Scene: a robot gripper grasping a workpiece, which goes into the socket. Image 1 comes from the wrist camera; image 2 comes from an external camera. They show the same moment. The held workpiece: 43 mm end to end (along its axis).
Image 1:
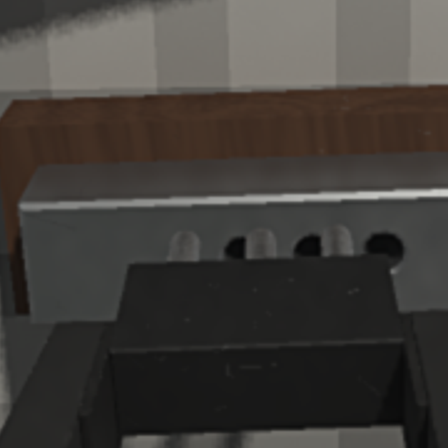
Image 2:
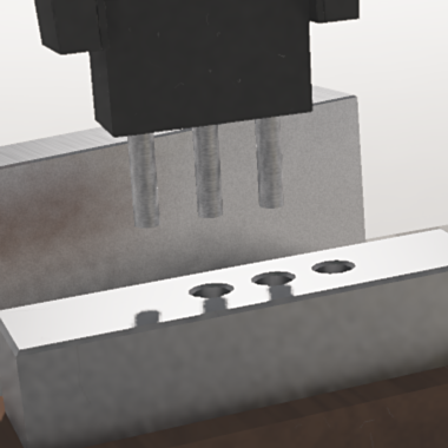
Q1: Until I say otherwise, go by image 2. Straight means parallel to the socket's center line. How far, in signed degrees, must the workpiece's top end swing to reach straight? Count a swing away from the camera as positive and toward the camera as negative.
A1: +2.1°
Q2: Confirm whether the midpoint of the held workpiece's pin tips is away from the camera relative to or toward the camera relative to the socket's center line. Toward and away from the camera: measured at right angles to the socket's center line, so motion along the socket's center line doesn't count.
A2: Away
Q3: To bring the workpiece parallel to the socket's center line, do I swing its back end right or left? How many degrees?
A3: Left, 1.5°
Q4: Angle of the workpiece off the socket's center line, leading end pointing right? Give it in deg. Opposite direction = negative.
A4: -1.5
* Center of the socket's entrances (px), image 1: [313, 255]
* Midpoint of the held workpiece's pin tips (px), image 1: [260, 241]
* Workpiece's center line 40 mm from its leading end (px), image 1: [258, 378]
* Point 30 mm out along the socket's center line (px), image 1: [317, 340]
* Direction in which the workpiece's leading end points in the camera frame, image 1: [-0.01, -0.37, 0.93]
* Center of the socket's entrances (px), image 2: [273, 278]
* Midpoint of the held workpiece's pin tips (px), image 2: [210, 214]
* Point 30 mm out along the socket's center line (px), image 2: [261, 119]
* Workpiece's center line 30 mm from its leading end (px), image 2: [200, 54]
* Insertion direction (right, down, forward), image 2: [0.05, 0.95, 0.31]
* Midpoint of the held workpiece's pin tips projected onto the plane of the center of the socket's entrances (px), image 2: [216, 274]
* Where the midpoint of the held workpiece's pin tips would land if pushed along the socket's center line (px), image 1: [262, 212]
